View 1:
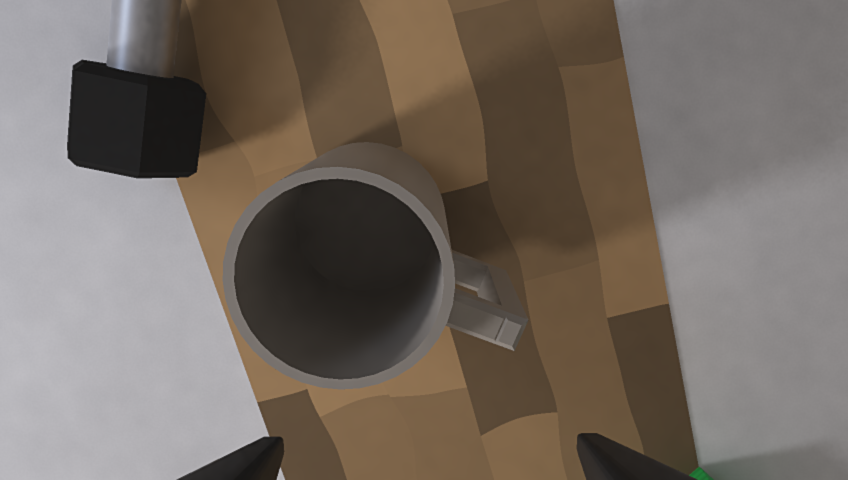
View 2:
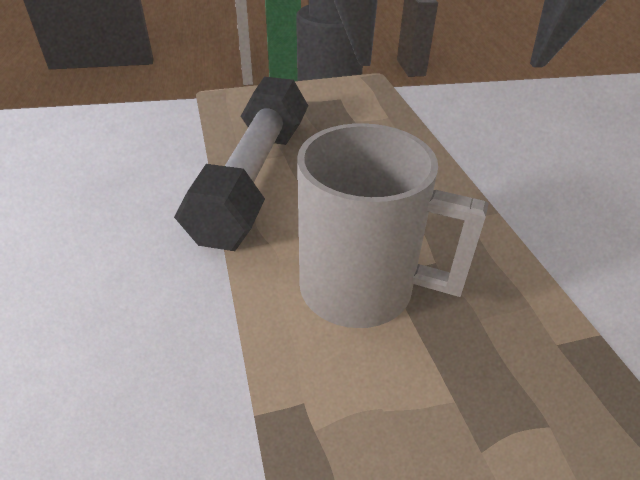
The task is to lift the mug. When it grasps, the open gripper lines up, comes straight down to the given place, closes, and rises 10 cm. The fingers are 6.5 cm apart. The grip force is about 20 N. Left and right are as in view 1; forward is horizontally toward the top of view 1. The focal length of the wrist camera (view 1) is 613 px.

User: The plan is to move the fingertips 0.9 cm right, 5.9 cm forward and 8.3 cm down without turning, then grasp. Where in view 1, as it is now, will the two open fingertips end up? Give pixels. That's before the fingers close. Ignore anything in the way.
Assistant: (357, 147) and (553, 144)

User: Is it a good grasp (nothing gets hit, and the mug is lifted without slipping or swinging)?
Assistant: No
